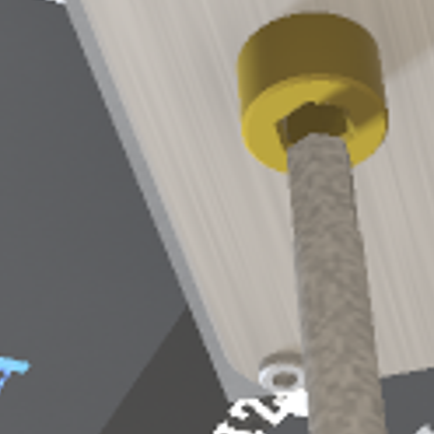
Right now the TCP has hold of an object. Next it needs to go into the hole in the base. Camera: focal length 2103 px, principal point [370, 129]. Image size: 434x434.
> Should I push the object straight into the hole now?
Yes. It's lined up and straight, so guide it straight in.
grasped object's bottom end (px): [318, 152]
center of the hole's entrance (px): [315, 129]
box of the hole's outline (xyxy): [282, 106, 348, 152]
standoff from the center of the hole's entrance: 2 mm
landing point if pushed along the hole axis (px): [316, 131]
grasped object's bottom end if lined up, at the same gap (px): [318, 151]
